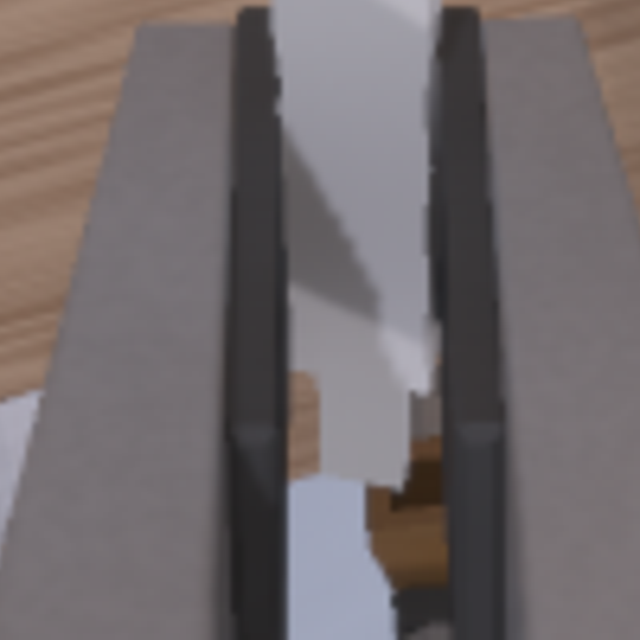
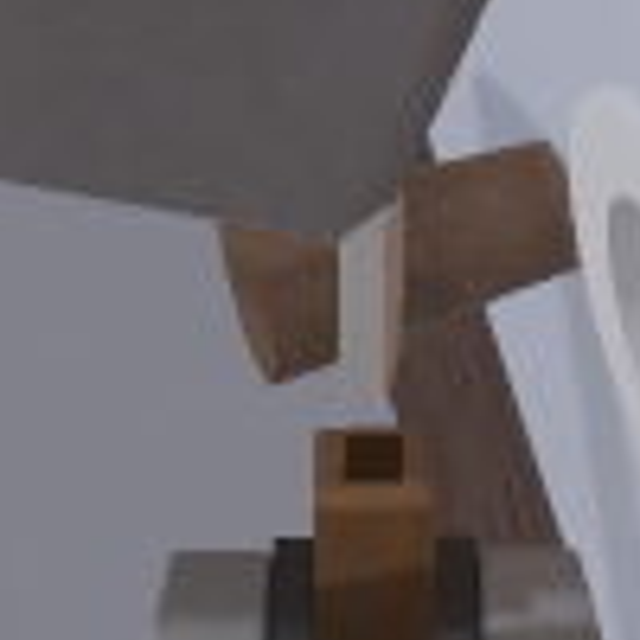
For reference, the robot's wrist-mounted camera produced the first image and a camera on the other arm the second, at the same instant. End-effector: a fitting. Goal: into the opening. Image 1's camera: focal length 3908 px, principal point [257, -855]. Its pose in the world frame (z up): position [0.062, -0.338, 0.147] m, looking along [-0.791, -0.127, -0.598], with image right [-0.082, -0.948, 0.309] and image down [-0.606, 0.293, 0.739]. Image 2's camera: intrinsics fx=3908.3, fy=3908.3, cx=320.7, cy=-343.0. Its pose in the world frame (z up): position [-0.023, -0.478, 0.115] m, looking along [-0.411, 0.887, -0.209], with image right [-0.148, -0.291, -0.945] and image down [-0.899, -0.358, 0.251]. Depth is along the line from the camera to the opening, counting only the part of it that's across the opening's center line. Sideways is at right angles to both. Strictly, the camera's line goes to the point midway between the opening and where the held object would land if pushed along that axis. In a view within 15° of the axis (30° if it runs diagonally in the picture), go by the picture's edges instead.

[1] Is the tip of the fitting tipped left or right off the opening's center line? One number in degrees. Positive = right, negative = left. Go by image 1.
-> -12
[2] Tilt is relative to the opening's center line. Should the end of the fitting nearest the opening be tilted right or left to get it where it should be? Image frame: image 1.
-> right
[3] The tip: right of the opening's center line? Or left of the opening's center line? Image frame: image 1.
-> Left
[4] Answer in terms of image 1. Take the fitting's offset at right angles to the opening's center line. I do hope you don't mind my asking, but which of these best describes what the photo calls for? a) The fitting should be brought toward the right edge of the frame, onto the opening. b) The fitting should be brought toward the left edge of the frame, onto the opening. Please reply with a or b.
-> a
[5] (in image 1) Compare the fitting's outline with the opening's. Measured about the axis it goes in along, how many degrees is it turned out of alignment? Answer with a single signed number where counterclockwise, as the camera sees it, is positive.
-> -11 degrees
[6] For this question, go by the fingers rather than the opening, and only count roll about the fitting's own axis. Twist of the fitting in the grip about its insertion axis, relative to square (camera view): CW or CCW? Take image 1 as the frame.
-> CW
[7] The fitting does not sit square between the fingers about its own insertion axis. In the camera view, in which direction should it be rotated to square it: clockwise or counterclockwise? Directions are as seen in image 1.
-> Counterclockwise
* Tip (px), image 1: [366, 464]
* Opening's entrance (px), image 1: [435, 481]
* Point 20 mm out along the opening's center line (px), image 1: [329, 265]
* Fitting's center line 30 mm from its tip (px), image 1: [359, 106]
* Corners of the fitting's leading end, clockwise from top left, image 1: [329, 438], [410, 453], [403, 491], [321, 476]
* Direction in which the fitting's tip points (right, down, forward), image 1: [0.03, 0.71, 0.70]
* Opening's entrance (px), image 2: [373, 459]
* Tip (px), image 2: [370, 373]
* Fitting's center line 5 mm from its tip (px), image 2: [370, 274]
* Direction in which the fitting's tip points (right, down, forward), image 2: [0.01, 0.89, 0.47]
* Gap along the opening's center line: 2.5 mm
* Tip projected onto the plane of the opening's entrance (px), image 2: [371, 430]
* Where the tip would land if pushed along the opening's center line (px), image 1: [378, 489]
